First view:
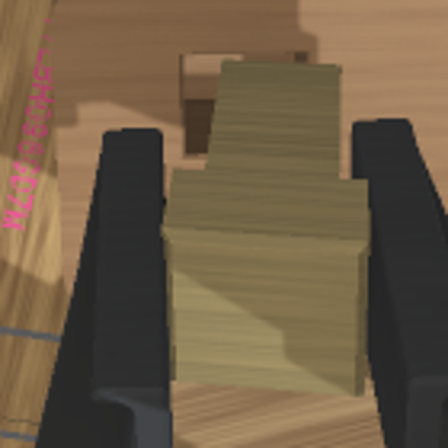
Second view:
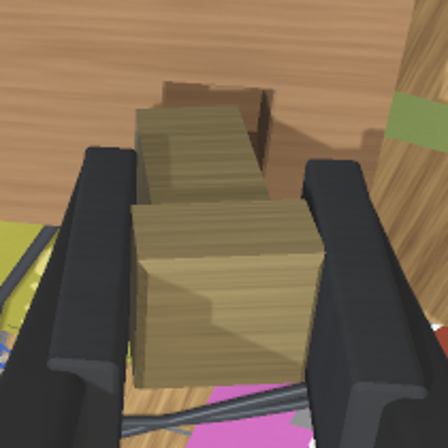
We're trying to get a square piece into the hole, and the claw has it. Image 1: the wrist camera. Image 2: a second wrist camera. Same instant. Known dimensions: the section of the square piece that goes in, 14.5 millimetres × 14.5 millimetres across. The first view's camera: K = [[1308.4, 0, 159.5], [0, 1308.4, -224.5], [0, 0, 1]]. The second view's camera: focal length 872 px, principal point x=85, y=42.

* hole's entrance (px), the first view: x=244, y=106
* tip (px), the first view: x=281, y=111
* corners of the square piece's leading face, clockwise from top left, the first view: x=222, y=59, x=341, y=65, x=339, y=162, x=224, y=155
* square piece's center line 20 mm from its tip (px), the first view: x=272, y=224
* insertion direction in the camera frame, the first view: [-0.02, -0.39, 0.92]
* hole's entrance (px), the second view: x=215, y=131
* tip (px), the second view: x=184, y=148
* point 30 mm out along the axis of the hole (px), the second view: x=220, y=280
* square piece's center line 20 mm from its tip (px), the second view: x=207, y=244
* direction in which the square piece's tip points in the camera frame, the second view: [-0.04, -0.49, 0.87]
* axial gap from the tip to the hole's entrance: 2.8 mm
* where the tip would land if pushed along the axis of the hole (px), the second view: x=184, y=137
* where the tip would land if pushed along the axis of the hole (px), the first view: x=279, y=97
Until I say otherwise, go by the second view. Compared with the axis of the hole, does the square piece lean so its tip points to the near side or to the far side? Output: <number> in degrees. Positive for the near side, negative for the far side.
1
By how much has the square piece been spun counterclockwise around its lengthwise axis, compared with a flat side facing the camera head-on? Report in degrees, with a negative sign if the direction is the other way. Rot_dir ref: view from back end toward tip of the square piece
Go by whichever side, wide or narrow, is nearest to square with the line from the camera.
-14
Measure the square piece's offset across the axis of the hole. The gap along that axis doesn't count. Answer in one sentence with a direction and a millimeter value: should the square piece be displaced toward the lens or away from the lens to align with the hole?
It should be displaced 1.0 mm toward the lens.
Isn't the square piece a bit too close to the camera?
No
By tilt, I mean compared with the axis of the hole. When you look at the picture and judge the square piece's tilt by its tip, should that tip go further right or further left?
The tip should go further right.
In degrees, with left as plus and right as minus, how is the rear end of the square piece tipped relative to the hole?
-9°
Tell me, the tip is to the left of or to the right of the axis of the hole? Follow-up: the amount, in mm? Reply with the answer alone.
left, 4.5 mm
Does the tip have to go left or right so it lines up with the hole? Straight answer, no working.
right
